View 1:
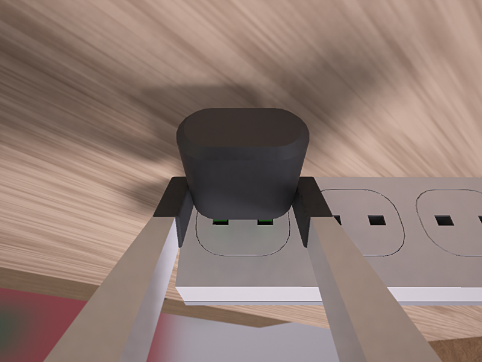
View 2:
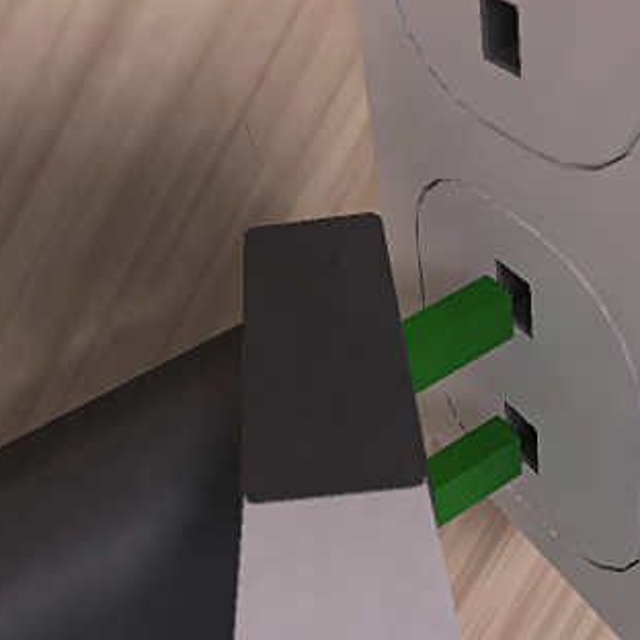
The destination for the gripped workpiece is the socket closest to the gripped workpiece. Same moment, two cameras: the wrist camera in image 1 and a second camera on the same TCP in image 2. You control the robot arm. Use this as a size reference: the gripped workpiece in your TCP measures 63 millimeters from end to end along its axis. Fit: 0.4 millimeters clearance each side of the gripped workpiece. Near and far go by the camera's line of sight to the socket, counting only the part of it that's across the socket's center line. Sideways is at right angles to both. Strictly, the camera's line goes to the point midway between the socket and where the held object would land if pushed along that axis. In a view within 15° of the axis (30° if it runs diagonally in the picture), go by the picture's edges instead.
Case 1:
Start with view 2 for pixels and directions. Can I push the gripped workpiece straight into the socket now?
Yes. It's lined up and straight, so guide it straight in.
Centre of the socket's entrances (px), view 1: (242, 219)
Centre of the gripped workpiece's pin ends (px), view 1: (242, 218)
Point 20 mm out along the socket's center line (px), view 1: (243, 198)
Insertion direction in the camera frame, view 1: [-0.01, 0.58, 0.81]
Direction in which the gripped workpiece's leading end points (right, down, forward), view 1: [0.00, 0.58, 0.81]
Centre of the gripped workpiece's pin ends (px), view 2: (508, 375)
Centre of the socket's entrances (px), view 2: (517, 371)
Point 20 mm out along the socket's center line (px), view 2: (376, 455)
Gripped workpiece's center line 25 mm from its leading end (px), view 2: (327, 484)
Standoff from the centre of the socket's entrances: 1.4 mm
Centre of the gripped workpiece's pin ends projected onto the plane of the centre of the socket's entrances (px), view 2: (517, 370)
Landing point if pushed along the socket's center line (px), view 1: (242, 219)
